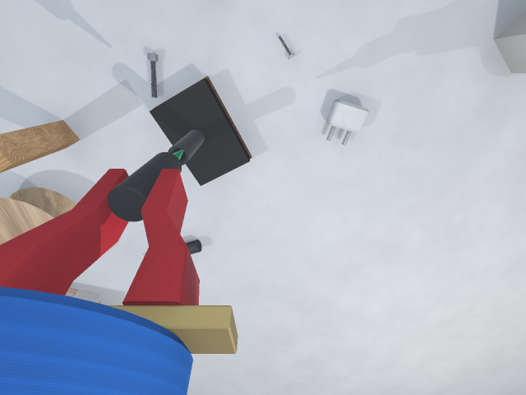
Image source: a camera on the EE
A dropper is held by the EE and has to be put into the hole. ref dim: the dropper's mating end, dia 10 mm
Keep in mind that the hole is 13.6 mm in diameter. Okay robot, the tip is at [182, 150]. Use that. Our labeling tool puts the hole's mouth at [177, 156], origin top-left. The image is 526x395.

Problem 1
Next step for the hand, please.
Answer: Move the dropper 9 mm left and 8 mm down in the image. Then push it straight in.
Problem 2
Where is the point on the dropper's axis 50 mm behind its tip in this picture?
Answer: [157, 175]
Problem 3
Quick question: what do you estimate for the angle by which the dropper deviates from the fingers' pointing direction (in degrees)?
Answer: 16°
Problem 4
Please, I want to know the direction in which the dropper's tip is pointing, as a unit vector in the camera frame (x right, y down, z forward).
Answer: [-0.03, -0.45, 0.89]
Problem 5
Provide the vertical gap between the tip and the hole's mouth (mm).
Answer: 15 mm
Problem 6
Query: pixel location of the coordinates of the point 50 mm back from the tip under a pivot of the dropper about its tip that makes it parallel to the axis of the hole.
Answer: [157, 175]
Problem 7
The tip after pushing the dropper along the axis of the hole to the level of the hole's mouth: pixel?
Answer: [187, 145]
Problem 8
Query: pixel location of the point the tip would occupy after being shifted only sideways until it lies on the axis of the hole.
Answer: [172, 161]
